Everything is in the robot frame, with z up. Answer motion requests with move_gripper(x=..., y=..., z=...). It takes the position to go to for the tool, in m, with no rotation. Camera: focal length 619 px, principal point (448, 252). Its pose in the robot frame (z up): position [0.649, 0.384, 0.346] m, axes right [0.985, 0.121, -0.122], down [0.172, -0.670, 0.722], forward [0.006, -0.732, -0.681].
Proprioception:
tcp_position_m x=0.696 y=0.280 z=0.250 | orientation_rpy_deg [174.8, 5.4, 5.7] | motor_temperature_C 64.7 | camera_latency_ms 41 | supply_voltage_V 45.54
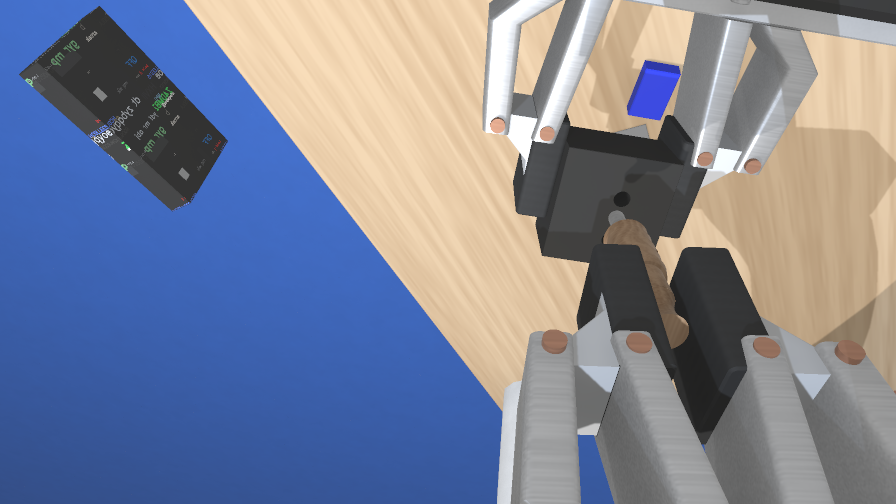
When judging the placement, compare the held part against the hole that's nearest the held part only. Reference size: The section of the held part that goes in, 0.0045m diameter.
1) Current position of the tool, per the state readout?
x=0.696 y=0.280 z=0.250
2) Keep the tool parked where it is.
move_gripper(x=0.696, y=0.280, z=0.250)
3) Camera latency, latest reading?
41 ms
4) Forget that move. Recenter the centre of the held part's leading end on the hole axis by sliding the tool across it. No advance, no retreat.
move_gripper(x=0.701, y=0.280, z=0.250)
